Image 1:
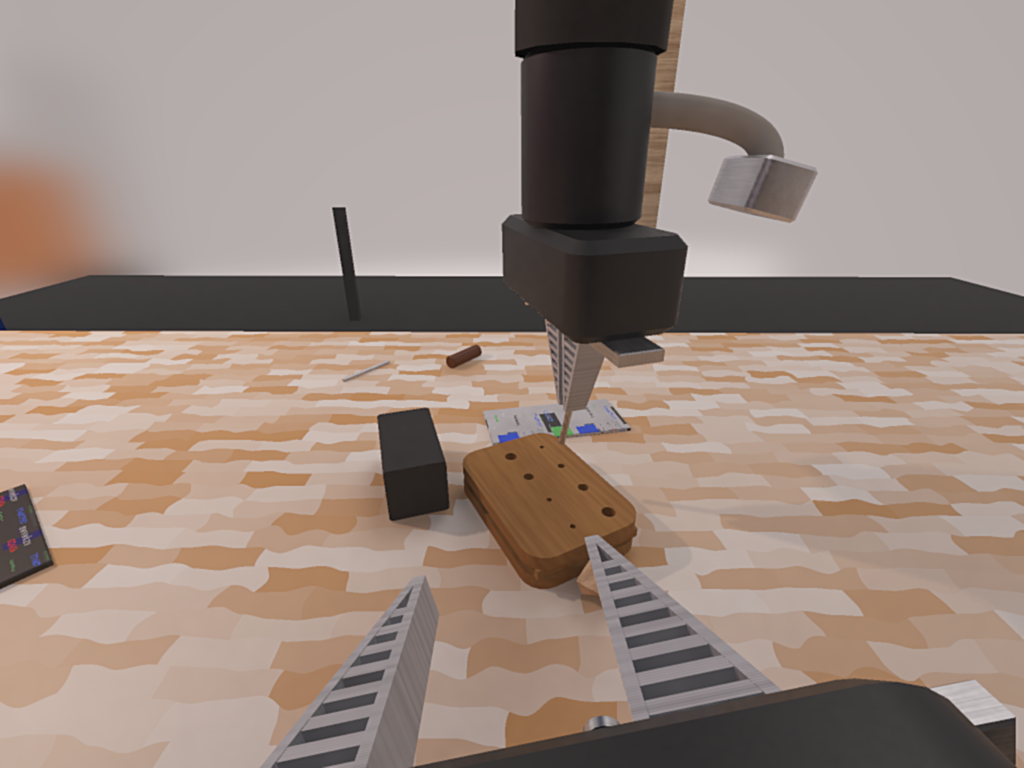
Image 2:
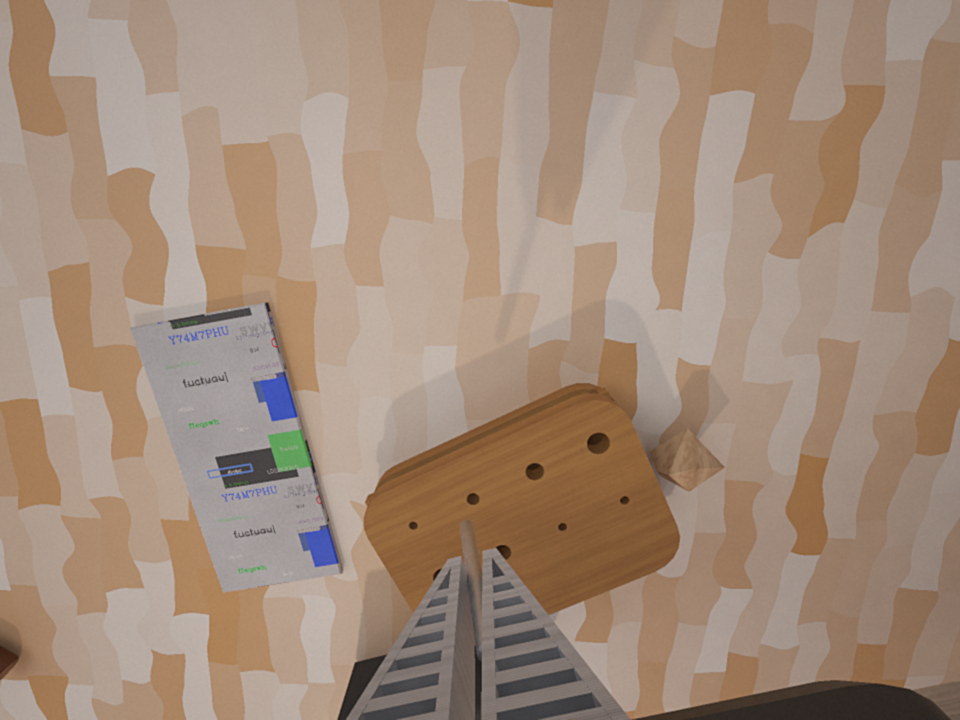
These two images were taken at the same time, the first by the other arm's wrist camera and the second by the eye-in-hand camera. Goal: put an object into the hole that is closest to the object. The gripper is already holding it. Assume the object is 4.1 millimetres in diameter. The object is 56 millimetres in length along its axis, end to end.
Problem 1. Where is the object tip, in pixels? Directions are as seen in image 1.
(561, 443)

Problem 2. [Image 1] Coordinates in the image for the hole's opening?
(561, 465)

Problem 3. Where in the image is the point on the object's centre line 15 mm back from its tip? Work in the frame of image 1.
(566, 423)

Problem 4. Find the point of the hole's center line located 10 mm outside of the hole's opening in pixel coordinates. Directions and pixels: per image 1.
(561, 452)

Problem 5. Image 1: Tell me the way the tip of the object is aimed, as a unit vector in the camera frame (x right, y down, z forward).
[-0.12, 0.85, 0.51]

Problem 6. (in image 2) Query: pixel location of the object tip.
(466, 525)

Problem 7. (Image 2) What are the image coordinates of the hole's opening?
(473, 499)

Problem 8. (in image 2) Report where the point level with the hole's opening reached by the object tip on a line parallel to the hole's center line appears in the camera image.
(467, 499)

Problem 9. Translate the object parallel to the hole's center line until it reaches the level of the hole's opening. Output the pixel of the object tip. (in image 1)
(560, 463)

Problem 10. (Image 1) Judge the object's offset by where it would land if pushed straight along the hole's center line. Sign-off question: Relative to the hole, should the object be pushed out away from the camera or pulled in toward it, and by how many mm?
In toward the camera, 1.8 mm

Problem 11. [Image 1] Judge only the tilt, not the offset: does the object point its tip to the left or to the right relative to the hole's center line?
Left

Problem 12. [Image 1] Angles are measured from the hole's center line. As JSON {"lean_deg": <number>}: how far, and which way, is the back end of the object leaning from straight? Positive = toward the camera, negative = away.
{"lean_deg": 5}

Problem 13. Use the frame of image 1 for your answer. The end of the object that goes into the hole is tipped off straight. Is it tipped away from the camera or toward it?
away

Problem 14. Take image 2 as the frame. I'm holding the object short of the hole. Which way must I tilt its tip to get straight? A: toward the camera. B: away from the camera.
A

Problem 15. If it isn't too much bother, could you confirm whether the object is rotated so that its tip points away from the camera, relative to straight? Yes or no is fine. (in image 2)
Yes
